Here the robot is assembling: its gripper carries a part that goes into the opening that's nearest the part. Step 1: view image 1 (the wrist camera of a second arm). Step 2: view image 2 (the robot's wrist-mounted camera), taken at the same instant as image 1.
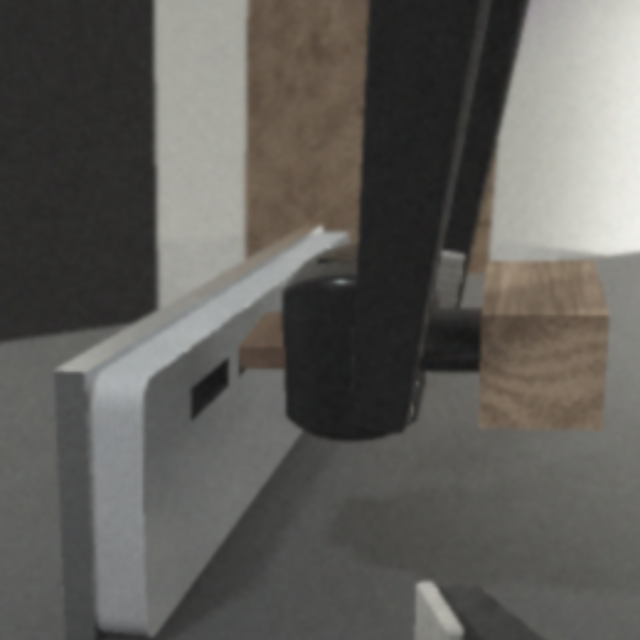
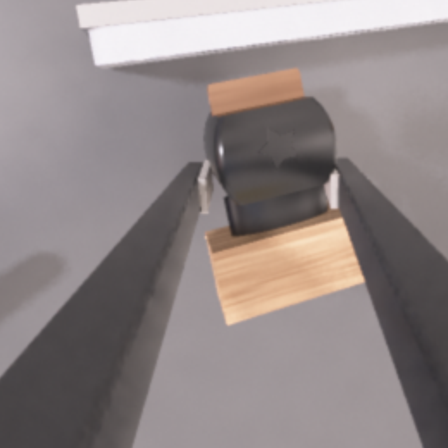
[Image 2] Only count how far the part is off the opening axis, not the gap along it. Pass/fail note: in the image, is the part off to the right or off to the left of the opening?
Off to the right

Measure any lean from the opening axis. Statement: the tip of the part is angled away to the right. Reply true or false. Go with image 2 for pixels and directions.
false

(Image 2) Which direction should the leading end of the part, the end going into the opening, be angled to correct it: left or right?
right

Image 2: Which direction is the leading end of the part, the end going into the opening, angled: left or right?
left

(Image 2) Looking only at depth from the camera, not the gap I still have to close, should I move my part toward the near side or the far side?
Toward the far side.

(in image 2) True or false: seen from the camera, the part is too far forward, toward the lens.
True

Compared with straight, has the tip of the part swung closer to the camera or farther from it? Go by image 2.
farther

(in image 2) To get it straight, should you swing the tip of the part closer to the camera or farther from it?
closer
